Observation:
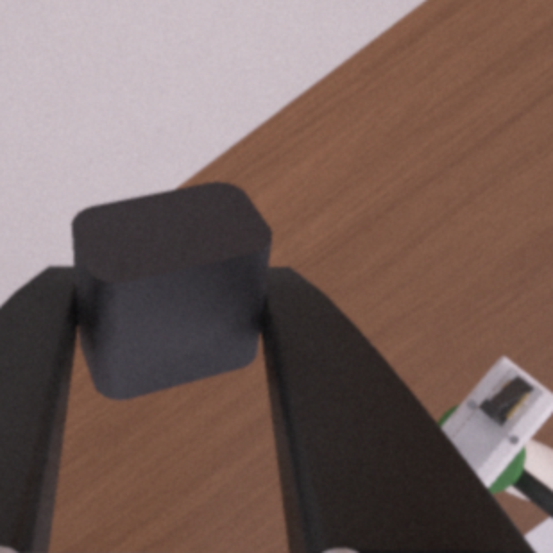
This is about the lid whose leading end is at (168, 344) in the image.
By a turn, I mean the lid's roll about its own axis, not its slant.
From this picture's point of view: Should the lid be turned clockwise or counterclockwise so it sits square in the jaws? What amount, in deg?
20° clockwise
